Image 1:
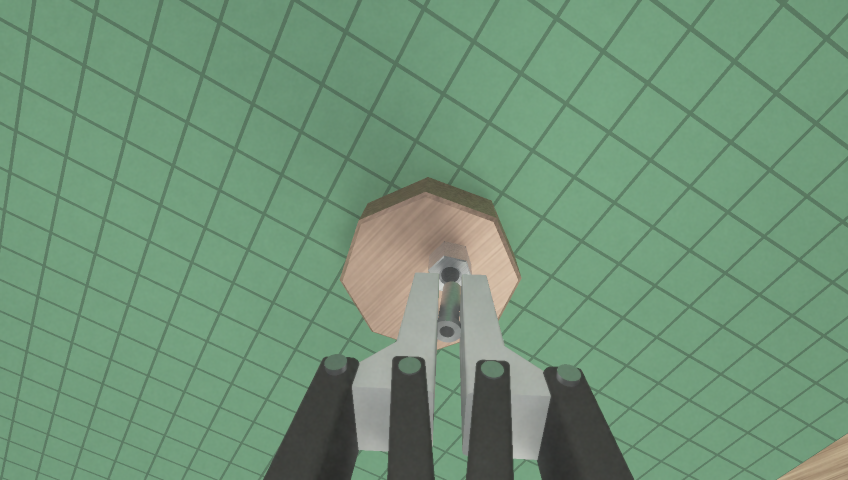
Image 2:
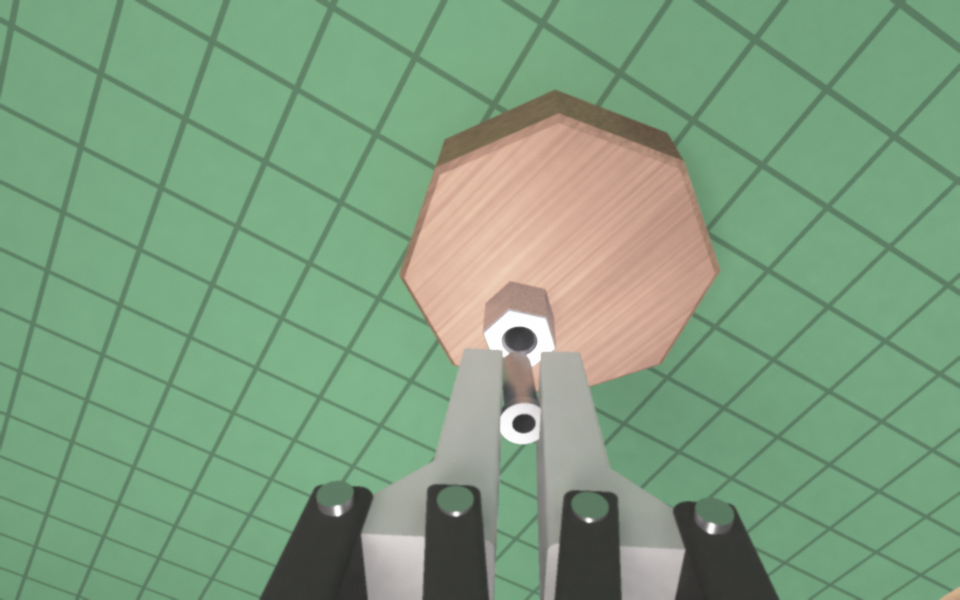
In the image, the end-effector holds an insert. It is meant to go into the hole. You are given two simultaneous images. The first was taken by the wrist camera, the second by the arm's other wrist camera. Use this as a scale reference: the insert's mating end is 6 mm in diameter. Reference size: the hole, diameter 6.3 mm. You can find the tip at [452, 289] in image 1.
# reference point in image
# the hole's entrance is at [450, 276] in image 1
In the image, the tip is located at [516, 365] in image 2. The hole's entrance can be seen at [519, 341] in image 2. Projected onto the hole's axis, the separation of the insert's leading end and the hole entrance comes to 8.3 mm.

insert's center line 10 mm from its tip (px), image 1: [449, 309]
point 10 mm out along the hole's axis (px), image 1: [450, 291]
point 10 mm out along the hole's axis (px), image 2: [519, 370]
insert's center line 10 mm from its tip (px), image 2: [519, 393]
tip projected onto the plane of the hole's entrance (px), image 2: [516, 340]
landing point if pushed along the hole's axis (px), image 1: [452, 276]
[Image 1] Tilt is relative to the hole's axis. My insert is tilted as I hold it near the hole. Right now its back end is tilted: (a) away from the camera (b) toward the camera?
a
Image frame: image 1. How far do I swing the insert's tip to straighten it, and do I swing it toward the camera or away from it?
6°, away from the camera
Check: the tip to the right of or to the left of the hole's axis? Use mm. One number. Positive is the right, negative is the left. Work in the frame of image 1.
0.6
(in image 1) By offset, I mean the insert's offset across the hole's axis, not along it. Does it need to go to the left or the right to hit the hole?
left
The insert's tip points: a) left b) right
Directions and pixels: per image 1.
b
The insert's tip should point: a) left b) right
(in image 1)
a
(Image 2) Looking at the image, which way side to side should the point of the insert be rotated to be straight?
Right
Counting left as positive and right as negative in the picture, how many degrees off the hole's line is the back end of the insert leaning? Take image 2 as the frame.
-4°
